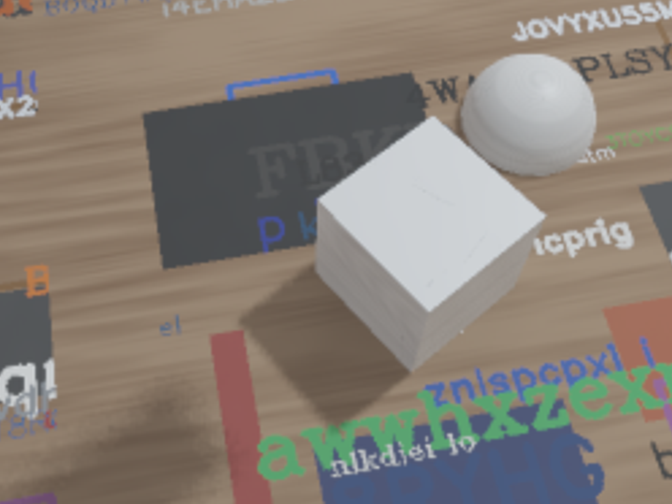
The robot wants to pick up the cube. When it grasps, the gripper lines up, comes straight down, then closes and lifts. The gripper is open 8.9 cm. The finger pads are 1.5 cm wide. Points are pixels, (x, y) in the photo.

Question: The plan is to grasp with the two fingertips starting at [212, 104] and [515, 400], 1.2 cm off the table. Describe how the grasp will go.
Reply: It's held firmly, and lifts cleanly.
